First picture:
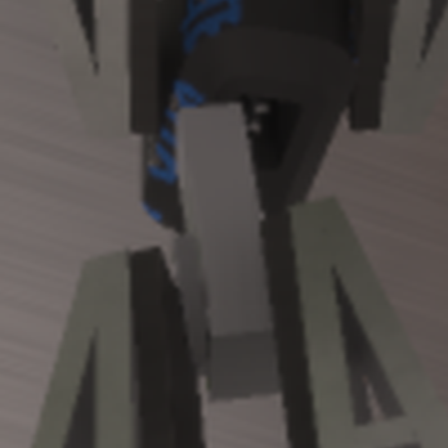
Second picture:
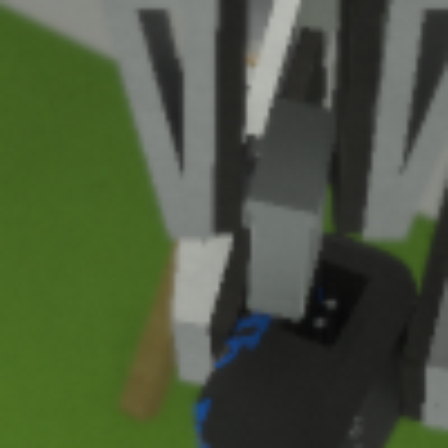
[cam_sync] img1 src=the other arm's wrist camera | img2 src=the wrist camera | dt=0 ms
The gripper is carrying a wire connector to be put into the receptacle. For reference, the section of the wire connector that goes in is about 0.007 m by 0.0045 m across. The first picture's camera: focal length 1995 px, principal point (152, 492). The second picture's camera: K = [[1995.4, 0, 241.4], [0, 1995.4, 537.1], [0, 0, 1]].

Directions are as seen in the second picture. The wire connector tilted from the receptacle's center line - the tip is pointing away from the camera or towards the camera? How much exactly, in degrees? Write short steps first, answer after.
If it were straight, the wire connector would be seen about 34° from end-on
It's seen about 27° from end-on
Its back end leans 34 - 27 = 7° towards the camera, so its tip points away from the camera
So: 7° away
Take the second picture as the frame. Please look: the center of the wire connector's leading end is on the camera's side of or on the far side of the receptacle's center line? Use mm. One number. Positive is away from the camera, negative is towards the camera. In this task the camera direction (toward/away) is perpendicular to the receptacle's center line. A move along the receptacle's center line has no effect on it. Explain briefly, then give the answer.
The second picture: tip at (283, 278), receptacle at (324, 302)
The first picture: tip at (208, 134), receptacle at (258, 133)
Let g be the gap along the axis, d the offset away from the second picture's camera, and s the offset to the right in the second picture
s ≈ -3.1 mm
In the second picture it looks 2.2 mm out along the axis: 0.54 g + 0.84 d + 0.02 s = 2.2
In the first picture it looks -0.2 mm out along the axis: 0.75 g - 0.65 d - 0.16 s = -0.2
Solving: g = 0.9 mm, d = 2.1 mm
So: 2.1
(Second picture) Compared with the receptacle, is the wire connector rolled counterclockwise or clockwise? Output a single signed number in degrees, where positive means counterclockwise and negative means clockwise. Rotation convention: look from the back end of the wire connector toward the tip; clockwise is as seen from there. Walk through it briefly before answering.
Across its tip, its midline runs from (255, 272) to (310, 284)
Matched to the receptacle, that would run from (258, 266) to (308, 289)
So it's rolled about 13° counterclockwise
So: 13
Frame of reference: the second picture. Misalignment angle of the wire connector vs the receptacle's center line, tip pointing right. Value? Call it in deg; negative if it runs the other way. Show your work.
Tip at (283, 278)
10 mm back along its center line: (289, 216)
If it were straight, that would be at (276, 204)
The difference has a component of 12.2 px right
At about 13.36 px/mm, that's 12.2 / 13.36 = 0.9 mm
Its back end leans asin(0.9 / 10) = 5° that way, so its tip points left
So: -5
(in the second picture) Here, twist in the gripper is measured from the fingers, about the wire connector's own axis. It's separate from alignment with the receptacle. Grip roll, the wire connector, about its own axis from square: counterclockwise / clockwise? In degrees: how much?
14° clockwise
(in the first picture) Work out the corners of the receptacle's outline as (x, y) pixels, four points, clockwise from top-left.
(238, 93), (305, 103), (277, 172), (213, 163)
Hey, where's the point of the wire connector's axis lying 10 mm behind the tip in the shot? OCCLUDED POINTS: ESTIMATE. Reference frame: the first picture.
(228, 253)
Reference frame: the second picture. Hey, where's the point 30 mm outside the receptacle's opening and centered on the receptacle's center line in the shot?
(308, 55)
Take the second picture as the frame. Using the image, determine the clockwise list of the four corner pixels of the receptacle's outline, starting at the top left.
(317, 257), (371, 277), (332, 349), (277, 328)
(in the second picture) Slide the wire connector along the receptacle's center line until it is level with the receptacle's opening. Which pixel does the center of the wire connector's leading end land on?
(283, 284)
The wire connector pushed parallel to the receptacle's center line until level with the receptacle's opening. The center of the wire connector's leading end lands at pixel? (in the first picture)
(207, 124)
